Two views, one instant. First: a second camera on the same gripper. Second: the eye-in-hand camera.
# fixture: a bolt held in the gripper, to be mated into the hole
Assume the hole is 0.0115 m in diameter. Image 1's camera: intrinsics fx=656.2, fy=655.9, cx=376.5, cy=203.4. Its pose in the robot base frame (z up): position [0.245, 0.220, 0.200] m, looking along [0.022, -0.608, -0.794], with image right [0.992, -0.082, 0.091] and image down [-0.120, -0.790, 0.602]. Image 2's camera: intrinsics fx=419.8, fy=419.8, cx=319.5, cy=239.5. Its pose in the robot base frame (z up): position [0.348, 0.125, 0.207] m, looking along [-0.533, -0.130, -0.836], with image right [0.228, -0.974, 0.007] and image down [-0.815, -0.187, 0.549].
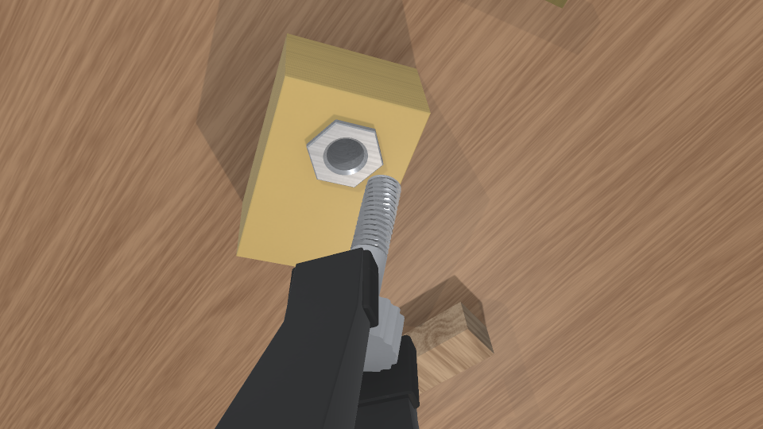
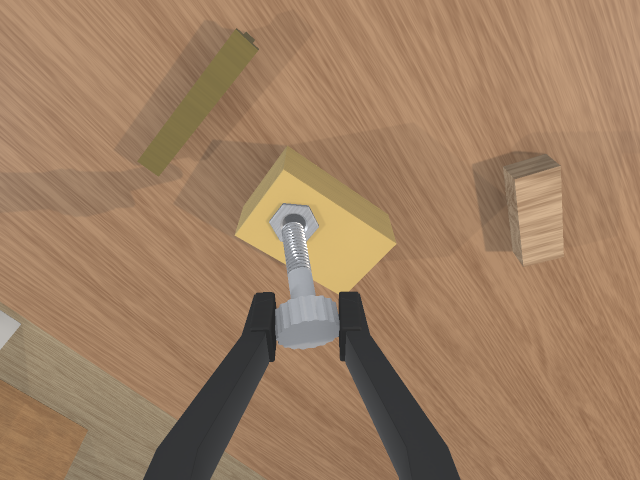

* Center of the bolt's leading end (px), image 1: [384, 185]
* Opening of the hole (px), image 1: [345, 156]
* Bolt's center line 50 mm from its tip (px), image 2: [309, 334]
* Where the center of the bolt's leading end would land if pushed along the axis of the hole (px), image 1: [377, 147]
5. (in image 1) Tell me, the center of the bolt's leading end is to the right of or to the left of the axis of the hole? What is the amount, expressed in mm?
Right, 10.0 mm
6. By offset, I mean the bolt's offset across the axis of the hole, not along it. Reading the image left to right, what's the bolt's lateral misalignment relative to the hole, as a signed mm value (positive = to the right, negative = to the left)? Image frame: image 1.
+10.0 mm
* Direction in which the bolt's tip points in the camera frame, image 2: [-0.16, -0.78, 0.60]
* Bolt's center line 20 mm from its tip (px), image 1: [370, 243]
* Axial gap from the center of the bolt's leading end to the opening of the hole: 19.6 mm
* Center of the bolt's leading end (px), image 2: [292, 228]
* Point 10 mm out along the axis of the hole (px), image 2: [293, 236]
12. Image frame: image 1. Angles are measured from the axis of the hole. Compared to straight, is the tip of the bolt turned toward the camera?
Yes
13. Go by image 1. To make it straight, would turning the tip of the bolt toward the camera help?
No
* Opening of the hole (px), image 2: [294, 225]
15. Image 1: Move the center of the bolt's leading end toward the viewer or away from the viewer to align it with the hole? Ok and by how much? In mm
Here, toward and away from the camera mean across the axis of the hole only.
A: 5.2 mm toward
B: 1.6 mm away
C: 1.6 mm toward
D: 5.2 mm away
B
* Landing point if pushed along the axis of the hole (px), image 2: [294, 206]
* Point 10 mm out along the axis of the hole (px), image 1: [347, 175]
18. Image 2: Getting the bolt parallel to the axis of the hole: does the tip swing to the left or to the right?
Right
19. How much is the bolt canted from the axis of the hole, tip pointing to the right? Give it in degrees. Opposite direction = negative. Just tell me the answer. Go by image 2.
-11
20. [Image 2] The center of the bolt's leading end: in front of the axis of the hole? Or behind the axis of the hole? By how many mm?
In front, 10.1 mm
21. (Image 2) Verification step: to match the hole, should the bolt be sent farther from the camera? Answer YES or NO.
YES
